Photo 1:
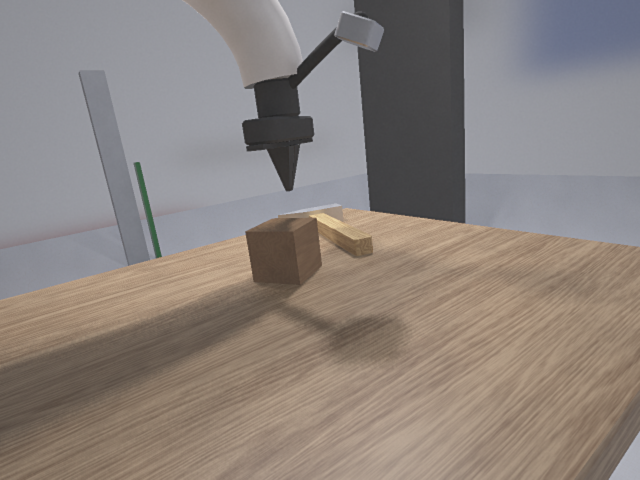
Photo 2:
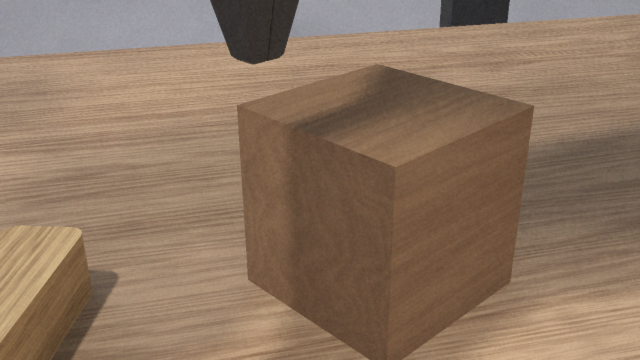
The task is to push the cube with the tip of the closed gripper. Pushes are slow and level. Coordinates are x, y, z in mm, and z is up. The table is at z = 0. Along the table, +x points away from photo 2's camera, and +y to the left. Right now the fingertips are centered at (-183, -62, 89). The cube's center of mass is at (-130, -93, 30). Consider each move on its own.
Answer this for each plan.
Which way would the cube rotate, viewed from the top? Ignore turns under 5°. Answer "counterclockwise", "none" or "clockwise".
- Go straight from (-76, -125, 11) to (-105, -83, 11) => counterclockwise
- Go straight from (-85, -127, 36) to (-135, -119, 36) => clockwise
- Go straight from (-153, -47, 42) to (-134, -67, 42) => clockwise
